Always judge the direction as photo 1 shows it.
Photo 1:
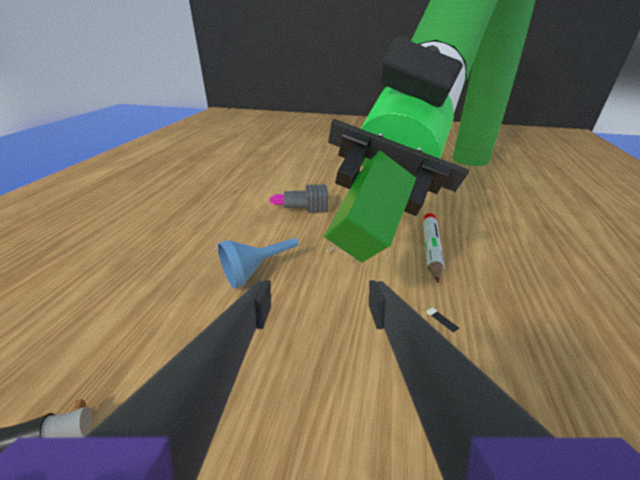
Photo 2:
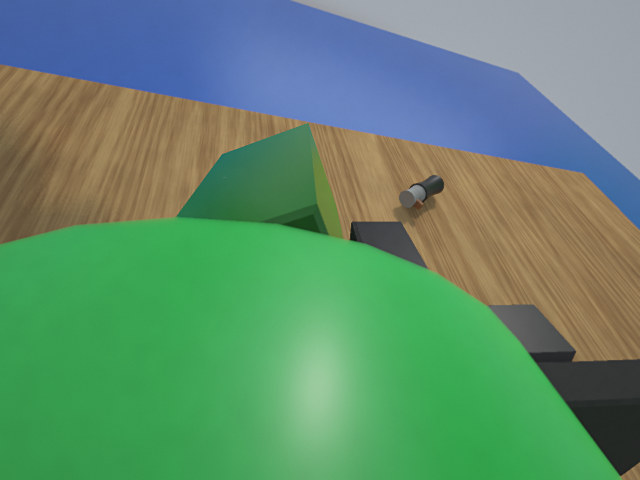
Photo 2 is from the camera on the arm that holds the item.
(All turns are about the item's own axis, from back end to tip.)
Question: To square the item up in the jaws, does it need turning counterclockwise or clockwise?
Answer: counterclockwise
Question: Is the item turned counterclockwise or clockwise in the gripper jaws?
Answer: clockwise
